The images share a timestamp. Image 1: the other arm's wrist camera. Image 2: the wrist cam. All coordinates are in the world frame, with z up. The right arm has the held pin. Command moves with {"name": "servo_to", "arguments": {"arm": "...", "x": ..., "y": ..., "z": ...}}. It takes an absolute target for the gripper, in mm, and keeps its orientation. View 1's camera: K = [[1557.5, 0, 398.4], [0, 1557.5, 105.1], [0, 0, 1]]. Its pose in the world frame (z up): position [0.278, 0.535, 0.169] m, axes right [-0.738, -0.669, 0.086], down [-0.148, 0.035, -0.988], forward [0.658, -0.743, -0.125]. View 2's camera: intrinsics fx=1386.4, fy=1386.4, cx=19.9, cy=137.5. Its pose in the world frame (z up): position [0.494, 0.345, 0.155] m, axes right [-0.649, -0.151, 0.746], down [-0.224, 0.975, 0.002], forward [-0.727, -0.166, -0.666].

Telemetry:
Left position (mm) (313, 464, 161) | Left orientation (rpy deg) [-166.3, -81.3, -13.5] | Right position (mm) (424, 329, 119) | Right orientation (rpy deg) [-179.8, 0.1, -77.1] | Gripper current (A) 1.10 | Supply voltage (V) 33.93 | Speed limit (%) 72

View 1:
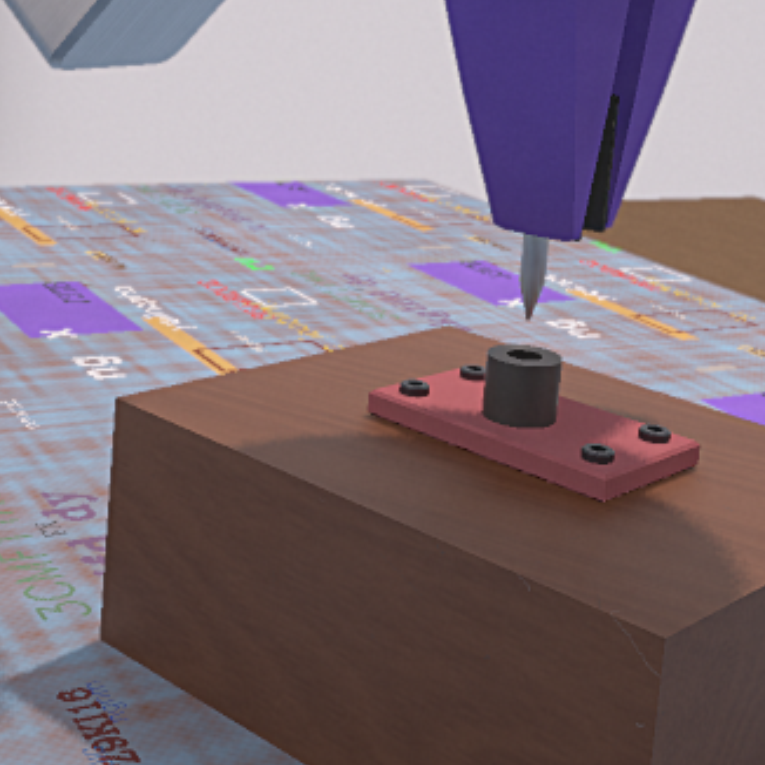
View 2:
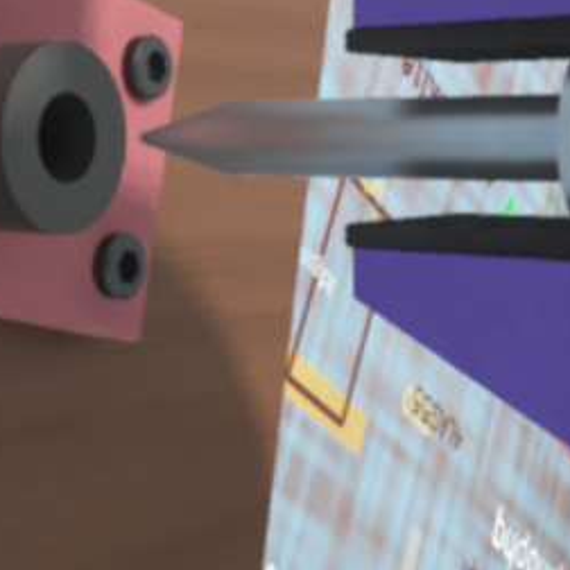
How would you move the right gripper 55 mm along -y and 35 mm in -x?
{"name": "servo_to", "arguments": {"arm": "right", "x": 389, "y": 274, "z": 119}}
